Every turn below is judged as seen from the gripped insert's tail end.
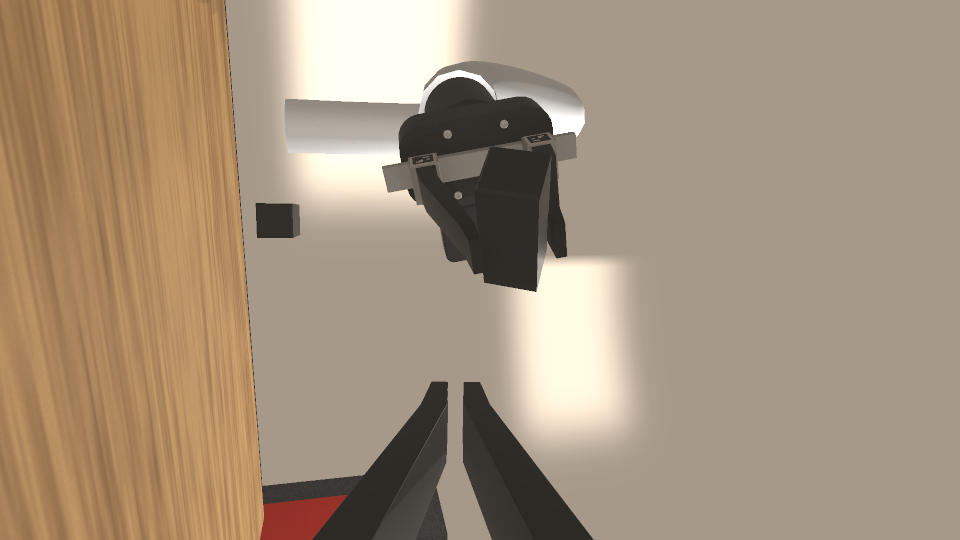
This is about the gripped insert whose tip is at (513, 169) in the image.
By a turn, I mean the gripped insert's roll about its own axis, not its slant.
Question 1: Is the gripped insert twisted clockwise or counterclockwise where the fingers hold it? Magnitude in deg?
25 degrees counterclockwise
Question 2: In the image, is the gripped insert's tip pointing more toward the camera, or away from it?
Toward
